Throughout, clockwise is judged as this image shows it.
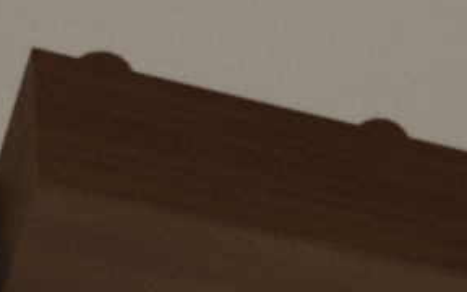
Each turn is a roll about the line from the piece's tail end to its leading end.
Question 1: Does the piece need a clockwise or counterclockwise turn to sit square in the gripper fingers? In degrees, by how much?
counterclockwise, 18°

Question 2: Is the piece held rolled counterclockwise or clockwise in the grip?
clockwise
